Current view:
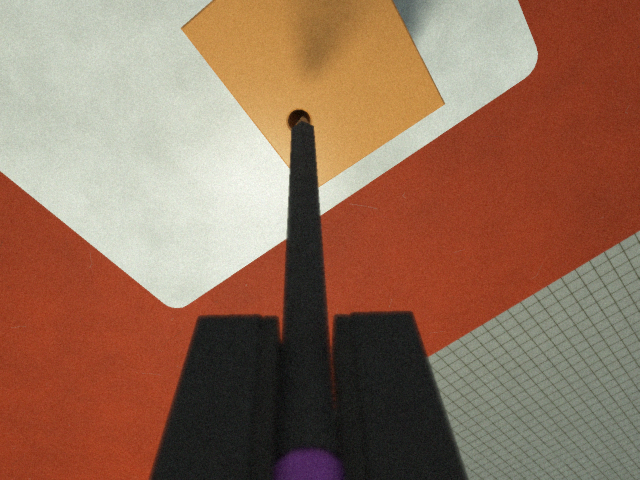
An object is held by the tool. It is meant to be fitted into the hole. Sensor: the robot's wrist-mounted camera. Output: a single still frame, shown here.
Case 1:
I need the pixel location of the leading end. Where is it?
(303, 117)
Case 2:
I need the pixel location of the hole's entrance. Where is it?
(299, 121)
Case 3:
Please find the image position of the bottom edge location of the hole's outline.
(299, 132)
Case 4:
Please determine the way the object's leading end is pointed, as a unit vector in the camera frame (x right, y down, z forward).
[-0.03, -0.60, 0.80]
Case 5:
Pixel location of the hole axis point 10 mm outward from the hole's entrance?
(299, 128)
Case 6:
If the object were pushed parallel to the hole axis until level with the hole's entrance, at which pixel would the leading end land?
(302, 106)
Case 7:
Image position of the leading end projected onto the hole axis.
(300, 133)
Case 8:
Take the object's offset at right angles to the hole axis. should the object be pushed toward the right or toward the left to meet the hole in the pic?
toward the left
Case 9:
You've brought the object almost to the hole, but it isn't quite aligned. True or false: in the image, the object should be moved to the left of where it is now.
True
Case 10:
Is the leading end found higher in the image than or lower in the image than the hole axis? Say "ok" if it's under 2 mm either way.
Higher
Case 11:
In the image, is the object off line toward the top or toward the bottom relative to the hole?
Toward the top
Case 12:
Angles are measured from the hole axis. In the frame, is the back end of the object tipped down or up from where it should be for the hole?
down
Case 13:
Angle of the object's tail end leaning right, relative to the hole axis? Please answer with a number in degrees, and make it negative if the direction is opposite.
-1
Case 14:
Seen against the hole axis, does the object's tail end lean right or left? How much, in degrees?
Left, 1°
